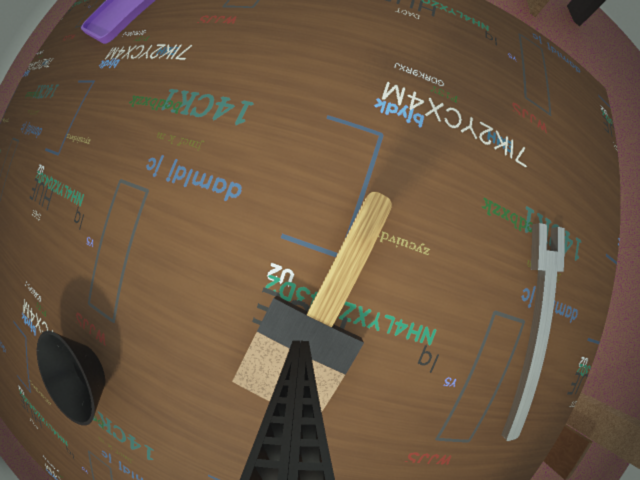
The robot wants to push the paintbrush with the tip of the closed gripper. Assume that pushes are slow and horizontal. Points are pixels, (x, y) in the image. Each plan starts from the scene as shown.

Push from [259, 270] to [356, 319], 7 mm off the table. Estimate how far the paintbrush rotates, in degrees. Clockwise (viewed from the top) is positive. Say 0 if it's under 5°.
25

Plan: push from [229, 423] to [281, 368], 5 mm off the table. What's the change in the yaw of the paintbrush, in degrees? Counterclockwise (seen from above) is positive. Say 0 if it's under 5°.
0

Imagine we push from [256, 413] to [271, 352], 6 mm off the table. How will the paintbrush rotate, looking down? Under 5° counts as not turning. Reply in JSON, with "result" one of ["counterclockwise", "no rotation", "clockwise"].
{"result": "clockwise"}

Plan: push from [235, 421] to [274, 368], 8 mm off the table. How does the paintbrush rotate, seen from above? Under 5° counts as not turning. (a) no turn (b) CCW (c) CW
a

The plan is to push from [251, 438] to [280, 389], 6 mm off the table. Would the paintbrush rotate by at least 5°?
No.

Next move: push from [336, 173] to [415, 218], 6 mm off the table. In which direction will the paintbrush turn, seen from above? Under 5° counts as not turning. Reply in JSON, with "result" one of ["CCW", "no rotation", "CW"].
{"result": "CW"}

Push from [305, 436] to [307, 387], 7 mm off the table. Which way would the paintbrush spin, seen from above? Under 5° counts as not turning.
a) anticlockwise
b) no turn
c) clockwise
b
